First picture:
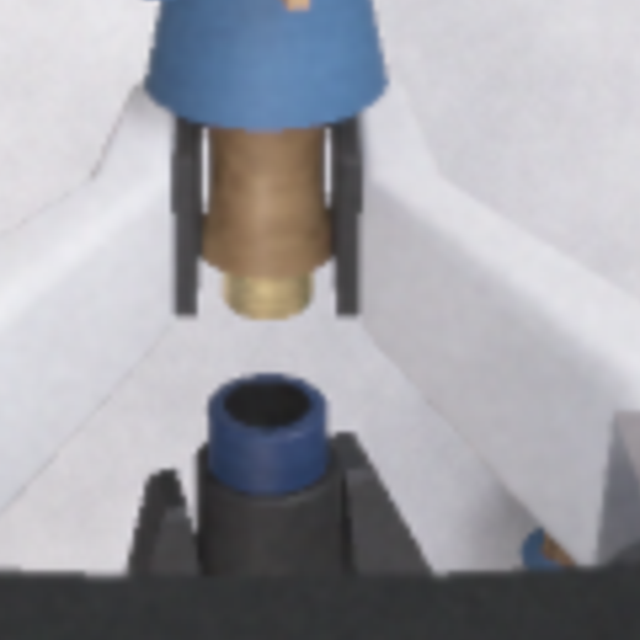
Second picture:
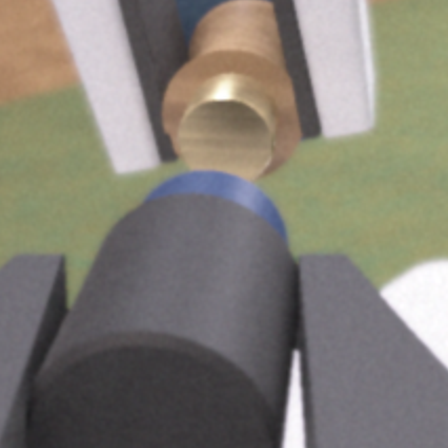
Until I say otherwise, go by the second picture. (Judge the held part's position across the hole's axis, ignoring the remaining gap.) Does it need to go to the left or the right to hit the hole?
right

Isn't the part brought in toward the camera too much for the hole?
Yes
